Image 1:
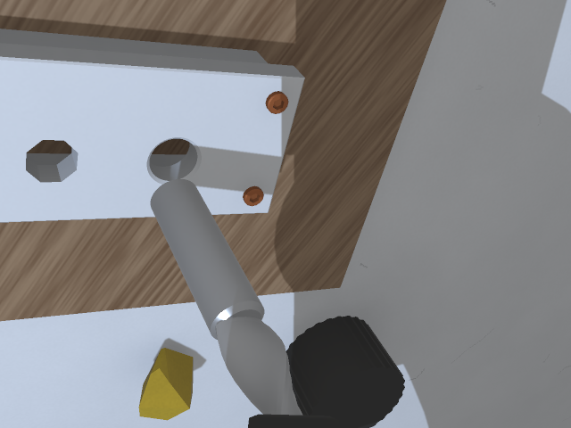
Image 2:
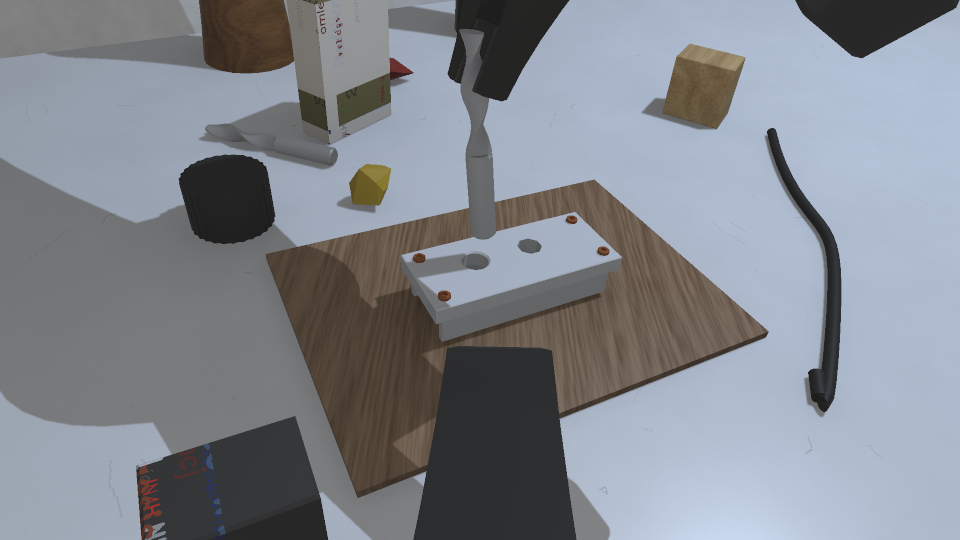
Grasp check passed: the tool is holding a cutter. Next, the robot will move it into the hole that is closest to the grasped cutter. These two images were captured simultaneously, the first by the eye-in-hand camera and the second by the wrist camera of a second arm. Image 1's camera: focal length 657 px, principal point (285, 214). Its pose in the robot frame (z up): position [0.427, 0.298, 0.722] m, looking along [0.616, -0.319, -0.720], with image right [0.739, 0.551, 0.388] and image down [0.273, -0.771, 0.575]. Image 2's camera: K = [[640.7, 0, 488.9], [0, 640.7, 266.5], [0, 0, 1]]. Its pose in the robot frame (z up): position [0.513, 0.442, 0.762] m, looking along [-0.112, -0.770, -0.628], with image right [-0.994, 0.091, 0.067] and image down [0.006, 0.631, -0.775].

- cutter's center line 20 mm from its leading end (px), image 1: (210, 267)
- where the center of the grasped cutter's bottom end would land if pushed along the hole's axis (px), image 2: (481, 256)
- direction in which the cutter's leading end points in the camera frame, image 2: [0.04, 0.81, 0.59]
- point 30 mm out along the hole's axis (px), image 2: (479, 194)
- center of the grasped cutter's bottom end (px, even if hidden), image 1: (172, 195)
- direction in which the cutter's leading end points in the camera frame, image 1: [-0.43, -0.64, 0.63]

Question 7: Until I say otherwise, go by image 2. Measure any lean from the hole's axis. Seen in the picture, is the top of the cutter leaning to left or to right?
left

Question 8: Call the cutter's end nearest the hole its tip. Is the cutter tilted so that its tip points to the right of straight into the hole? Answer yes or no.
yes
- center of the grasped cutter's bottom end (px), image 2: (483, 233)
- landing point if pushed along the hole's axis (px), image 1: (158, 165)

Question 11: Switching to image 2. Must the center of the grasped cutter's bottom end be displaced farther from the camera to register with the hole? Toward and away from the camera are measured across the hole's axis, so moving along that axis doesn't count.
no
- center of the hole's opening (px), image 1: (174, 161)

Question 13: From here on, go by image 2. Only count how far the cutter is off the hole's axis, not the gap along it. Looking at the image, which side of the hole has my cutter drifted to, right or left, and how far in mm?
Right, 2.4 mm

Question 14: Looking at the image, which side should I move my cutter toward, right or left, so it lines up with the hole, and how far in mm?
Left, 2.4 mm
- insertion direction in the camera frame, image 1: [-0.39, -0.58, 0.72]
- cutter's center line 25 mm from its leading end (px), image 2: (480, 174)
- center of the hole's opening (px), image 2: (475, 260)

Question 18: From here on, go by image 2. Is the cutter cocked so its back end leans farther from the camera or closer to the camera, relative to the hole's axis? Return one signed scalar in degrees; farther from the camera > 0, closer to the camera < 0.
3

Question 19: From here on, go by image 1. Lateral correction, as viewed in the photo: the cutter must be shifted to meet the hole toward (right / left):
Right
